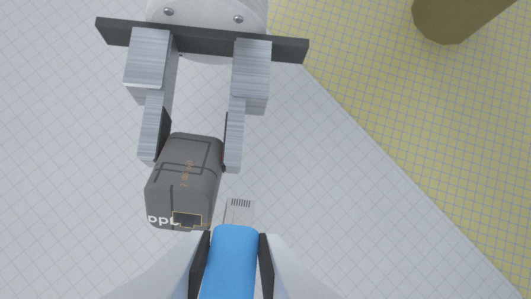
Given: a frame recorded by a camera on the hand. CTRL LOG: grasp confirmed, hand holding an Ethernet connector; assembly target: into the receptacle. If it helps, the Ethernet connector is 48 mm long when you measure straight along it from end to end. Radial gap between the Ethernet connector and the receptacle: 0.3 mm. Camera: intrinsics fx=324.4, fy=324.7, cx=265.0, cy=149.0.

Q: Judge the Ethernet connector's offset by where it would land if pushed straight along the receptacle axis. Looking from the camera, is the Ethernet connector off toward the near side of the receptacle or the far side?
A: Near side
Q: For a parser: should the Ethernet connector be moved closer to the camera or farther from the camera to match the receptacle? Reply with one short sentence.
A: It should be moved farther from the camera.
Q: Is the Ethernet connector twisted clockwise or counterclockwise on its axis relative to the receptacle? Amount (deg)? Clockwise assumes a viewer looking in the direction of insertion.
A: 3° counterclockwise
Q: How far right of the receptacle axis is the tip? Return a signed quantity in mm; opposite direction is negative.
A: 21
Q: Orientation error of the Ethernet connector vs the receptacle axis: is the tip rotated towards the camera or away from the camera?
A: Towards
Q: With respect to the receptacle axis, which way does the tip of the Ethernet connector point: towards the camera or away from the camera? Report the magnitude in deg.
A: 3° towards
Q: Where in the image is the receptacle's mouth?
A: (187, 218)
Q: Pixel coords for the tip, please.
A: (241, 203)
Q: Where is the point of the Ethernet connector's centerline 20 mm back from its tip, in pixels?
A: (234, 245)
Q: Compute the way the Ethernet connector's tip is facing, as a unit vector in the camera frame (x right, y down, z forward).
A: [0.06, -0.66, 0.75]
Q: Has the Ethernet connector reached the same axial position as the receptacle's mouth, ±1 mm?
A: Yes
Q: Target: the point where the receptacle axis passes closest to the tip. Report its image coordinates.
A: (186, 219)
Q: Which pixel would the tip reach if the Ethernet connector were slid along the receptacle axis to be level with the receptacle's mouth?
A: (241, 202)
